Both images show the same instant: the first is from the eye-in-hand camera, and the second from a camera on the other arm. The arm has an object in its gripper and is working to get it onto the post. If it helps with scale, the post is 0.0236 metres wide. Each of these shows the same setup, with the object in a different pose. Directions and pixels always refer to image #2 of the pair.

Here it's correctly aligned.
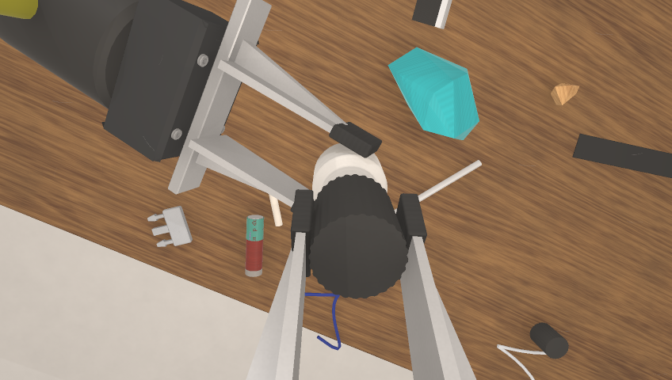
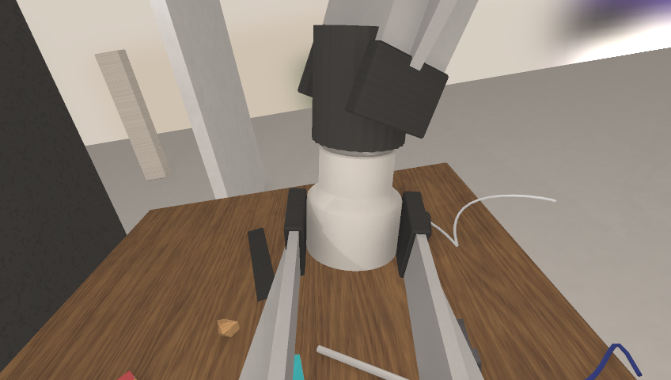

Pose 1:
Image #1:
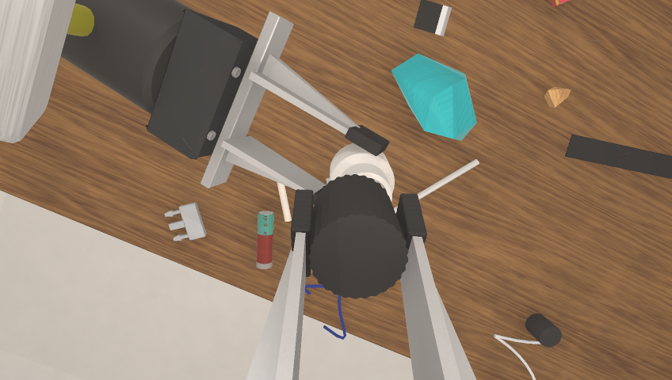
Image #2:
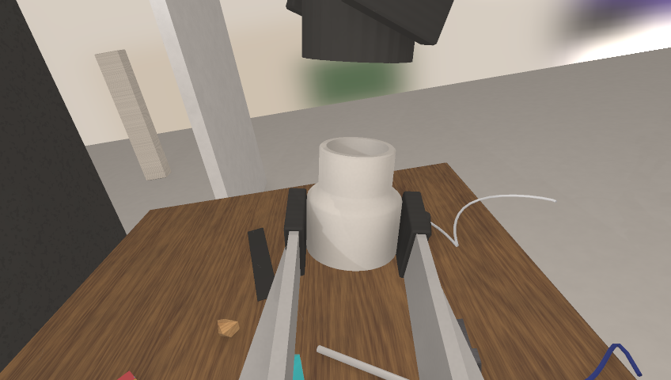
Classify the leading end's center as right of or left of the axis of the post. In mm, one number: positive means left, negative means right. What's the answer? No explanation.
1.7
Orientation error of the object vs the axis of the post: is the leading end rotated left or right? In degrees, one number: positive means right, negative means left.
0.0
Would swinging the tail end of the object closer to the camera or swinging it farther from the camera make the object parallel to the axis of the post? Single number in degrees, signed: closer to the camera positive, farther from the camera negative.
0.0
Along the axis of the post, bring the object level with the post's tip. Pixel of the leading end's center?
(351, 154)
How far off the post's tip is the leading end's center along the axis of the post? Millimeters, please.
25.7 mm

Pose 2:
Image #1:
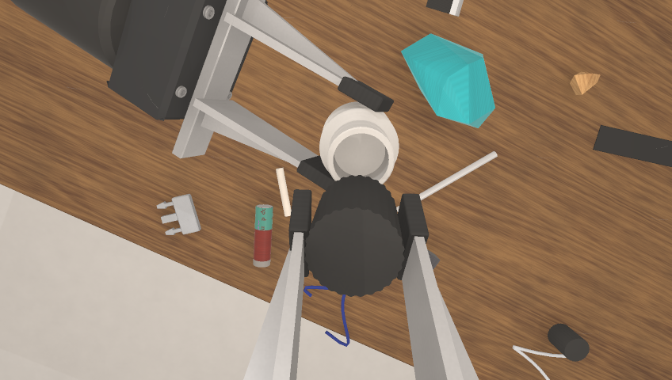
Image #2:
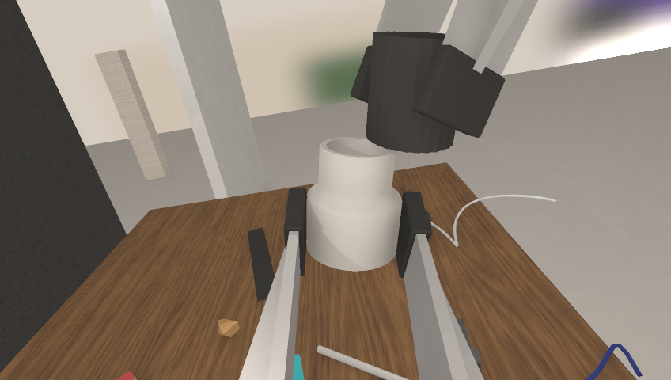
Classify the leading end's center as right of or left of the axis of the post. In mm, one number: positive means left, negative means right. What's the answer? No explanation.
-15.9
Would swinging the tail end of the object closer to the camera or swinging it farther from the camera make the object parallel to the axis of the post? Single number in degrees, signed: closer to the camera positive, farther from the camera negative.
-4.3
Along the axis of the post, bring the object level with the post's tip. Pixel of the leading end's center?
(408, 141)
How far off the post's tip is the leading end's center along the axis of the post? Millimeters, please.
1.2 mm

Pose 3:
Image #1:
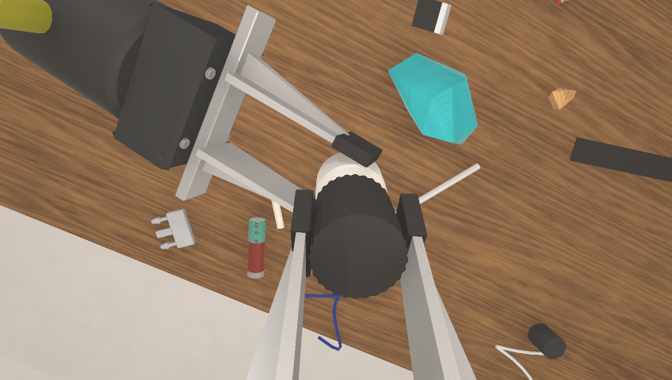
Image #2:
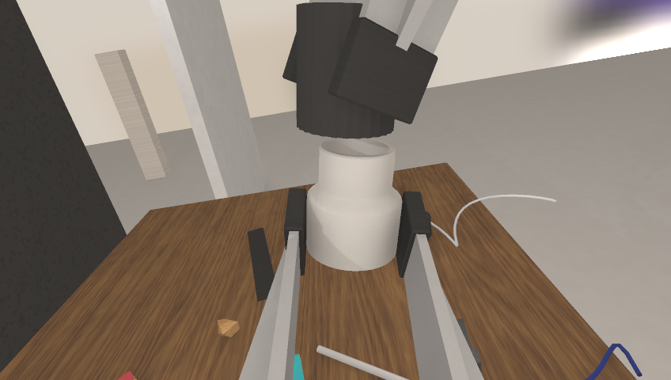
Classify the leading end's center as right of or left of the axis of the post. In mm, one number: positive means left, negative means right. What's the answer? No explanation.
4.1
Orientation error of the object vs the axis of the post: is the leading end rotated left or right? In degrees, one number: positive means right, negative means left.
0.0
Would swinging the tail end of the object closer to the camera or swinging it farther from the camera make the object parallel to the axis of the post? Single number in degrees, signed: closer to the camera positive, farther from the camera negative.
0.0
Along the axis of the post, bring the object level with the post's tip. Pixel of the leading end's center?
(343, 148)
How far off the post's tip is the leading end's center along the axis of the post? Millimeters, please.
6.8 mm

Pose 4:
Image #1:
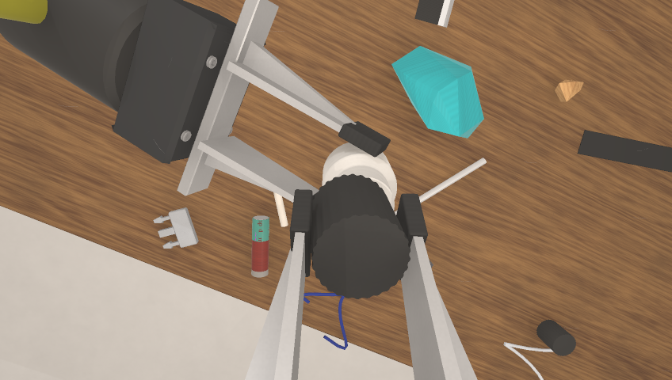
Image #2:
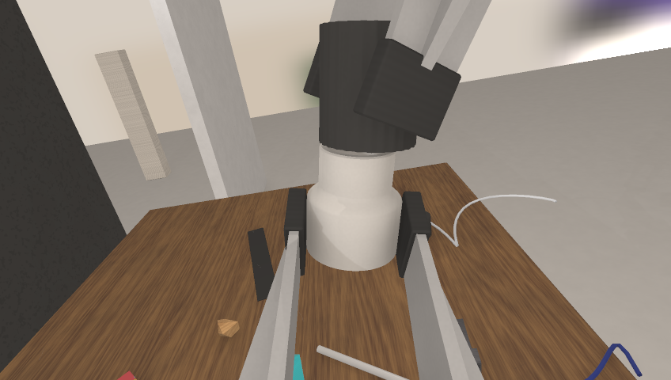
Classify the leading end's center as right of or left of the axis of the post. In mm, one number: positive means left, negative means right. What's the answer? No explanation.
-2.7
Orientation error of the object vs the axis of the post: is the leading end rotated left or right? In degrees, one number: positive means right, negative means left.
1.4
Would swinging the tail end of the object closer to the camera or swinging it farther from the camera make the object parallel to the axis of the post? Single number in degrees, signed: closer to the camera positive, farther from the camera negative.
2.9
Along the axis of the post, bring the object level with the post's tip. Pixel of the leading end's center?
(366, 150)
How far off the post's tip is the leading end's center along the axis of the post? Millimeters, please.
2.7 mm

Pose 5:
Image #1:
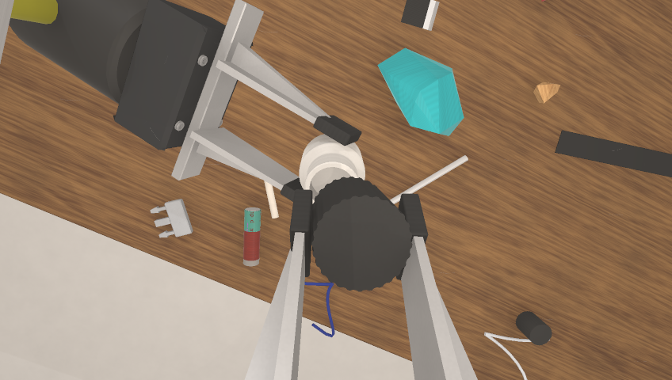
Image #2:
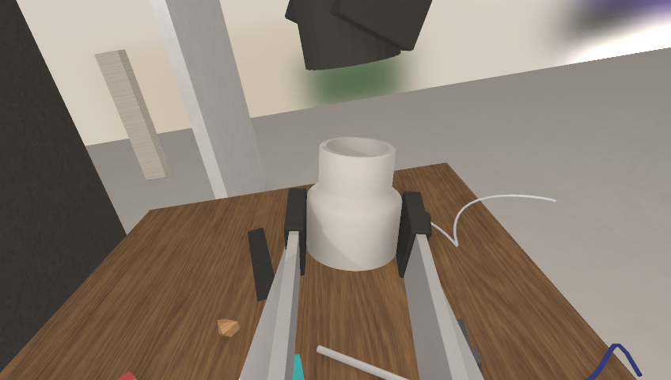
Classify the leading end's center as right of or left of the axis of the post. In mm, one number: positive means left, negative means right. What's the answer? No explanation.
3.0
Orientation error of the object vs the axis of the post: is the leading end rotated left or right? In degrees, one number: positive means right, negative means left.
11.4
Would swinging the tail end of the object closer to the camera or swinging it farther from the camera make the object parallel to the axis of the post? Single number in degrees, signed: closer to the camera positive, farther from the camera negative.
-2.5
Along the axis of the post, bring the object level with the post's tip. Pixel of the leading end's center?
(348, 141)
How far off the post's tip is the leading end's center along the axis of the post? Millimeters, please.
24.6 mm
